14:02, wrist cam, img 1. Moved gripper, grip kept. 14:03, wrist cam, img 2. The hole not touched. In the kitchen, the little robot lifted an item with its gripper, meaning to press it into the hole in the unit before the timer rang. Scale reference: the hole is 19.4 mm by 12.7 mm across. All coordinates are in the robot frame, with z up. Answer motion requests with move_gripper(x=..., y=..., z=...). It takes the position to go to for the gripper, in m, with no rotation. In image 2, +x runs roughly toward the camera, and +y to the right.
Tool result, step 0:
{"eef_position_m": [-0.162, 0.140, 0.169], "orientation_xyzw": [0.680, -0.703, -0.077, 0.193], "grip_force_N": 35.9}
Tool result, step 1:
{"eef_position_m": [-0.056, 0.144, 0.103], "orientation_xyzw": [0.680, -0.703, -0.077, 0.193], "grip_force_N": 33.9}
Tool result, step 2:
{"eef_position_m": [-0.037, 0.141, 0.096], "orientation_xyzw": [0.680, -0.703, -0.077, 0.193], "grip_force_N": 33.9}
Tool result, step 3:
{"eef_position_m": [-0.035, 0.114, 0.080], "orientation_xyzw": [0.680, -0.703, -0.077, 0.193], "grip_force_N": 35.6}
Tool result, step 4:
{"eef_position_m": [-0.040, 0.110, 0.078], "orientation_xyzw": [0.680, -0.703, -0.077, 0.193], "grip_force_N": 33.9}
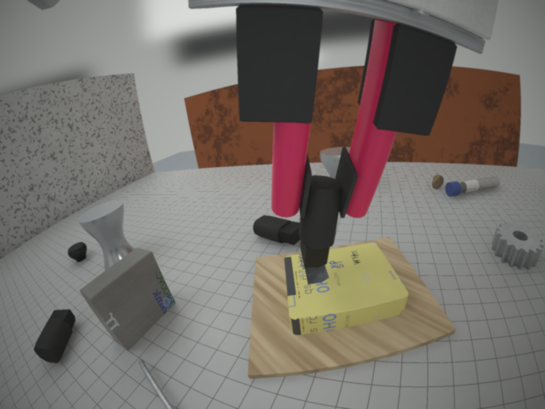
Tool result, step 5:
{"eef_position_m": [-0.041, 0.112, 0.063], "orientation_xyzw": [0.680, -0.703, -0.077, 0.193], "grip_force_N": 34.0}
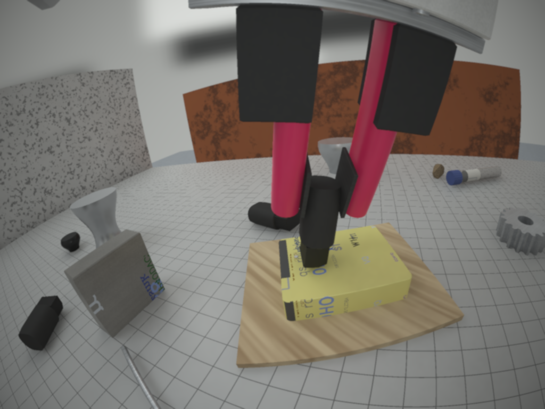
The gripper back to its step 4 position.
move_gripper(x=-0.040, y=0.110, z=0.078)
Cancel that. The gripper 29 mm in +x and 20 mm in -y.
move_gripper(x=-0.012, y=0.092, z=0.063)
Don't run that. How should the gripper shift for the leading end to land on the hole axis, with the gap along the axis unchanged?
move_gripper(x=-0.047, y=0.112, z=0.063)
